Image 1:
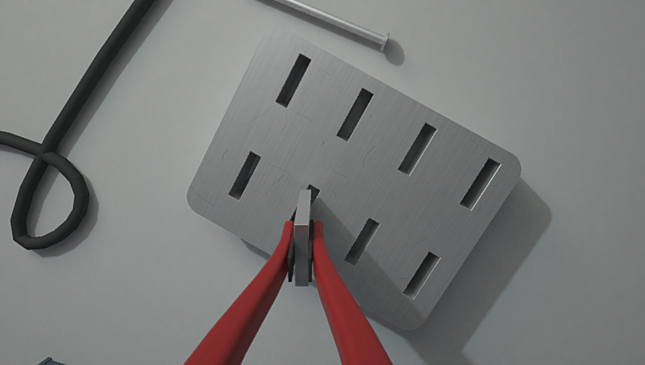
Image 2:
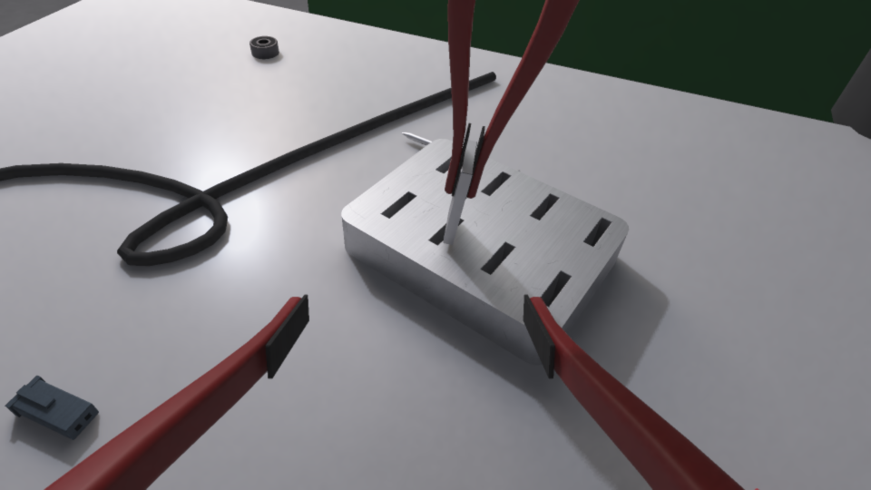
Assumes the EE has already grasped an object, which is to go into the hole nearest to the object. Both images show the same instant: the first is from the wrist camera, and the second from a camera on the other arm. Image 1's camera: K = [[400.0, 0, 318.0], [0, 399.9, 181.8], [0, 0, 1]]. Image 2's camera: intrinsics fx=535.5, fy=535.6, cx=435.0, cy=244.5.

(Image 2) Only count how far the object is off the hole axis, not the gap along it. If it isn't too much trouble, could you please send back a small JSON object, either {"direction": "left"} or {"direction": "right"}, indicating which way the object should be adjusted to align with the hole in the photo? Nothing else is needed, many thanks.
{"direction": "left"}
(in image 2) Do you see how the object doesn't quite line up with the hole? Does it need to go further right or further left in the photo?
It needs to go further left.
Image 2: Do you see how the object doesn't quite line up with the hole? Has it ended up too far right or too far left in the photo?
It's ended up too far right.
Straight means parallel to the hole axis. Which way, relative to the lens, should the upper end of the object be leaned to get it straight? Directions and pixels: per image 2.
Away from the lens
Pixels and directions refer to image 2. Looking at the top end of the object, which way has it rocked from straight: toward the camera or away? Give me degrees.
Toward the camera, 4.5°
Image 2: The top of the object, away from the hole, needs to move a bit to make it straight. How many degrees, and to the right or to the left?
6.3° to the left
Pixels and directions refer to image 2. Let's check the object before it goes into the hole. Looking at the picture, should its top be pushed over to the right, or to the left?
Left
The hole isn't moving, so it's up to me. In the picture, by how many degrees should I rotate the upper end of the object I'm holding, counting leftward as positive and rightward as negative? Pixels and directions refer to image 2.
6.3°
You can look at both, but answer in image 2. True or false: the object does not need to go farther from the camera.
False
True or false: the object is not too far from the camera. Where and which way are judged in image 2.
True
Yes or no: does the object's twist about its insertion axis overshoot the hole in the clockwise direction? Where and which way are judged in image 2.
No
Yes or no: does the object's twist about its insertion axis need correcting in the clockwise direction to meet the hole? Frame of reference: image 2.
Yes
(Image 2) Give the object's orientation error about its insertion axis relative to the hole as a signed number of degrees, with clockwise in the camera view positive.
-28.4°
